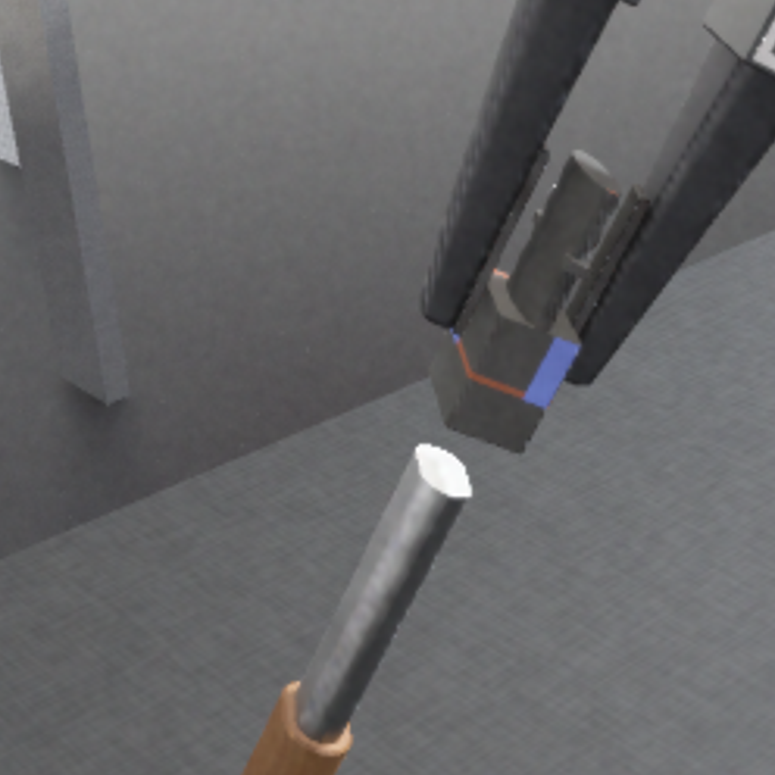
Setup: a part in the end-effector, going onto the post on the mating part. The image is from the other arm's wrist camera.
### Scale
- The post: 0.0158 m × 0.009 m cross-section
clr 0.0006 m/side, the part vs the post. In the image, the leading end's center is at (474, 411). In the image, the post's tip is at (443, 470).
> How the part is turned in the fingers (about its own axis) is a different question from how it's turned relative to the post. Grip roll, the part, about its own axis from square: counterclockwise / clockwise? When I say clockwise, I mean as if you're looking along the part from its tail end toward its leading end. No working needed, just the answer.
counterclockwise
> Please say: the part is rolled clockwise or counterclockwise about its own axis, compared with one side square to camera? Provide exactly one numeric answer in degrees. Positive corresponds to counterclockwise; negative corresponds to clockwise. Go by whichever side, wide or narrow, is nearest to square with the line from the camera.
20
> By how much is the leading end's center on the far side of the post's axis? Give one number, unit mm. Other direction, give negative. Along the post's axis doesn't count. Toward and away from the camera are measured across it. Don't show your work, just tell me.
0
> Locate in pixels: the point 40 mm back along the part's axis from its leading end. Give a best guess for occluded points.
(594, 176)
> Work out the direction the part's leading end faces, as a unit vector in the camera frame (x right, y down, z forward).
[-0.41, 0.76, 0.51]
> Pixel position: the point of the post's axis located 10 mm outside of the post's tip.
(469, 419)
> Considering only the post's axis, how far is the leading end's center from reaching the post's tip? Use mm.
11 mm
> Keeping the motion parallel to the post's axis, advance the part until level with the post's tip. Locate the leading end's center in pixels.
(443, 470)
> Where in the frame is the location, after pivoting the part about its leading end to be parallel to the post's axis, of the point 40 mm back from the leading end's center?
(594, 176)
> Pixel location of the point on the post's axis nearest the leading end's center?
(473, 411)
